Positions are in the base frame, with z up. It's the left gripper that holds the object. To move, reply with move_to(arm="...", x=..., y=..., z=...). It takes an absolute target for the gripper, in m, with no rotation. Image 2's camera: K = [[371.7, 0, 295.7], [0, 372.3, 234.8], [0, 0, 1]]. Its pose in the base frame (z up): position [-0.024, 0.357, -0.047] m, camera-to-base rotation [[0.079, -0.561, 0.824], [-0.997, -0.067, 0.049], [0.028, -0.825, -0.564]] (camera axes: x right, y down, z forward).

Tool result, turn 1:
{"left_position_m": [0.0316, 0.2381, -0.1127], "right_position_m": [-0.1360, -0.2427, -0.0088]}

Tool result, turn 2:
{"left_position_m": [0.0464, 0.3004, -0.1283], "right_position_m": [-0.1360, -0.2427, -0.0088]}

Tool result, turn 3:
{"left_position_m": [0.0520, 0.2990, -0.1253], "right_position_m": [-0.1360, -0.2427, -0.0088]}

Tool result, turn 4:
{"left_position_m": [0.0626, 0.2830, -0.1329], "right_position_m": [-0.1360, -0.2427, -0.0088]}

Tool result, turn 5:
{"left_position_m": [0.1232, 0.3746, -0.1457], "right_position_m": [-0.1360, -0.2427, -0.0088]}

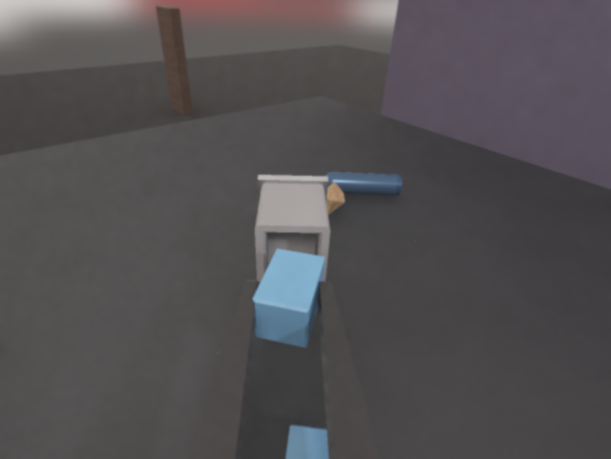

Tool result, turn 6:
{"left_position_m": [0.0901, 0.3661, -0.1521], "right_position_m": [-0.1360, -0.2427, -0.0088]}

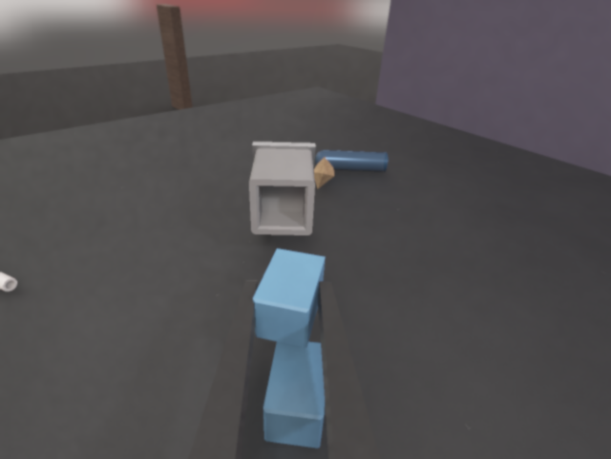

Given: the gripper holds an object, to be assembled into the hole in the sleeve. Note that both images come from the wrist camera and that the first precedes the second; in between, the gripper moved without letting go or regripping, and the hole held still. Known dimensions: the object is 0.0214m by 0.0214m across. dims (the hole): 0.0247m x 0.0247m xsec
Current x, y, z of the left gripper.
[0.0901, 0.3661, -0.1521]

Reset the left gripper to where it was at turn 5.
move_to(arm="left", x=0.1232, y=0.3746, z=-0.1457)

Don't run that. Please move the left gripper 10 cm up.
move_to(arm="left", x=0.0901, y=0.3661, z=-0.0521)
